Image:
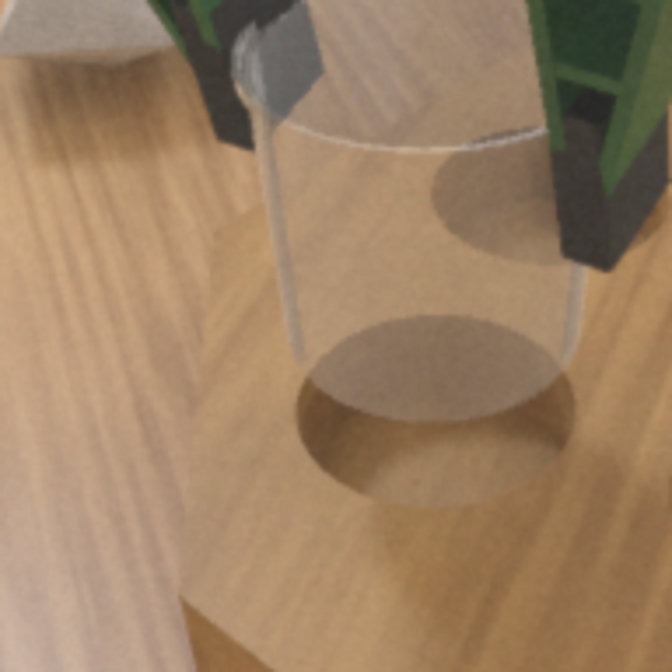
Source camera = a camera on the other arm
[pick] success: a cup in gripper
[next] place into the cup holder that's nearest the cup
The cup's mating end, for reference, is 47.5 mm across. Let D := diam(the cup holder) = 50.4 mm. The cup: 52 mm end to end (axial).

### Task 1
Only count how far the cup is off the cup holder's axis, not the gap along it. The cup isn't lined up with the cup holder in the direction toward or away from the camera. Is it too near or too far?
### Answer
Too near
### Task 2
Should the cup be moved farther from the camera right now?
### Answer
Yes
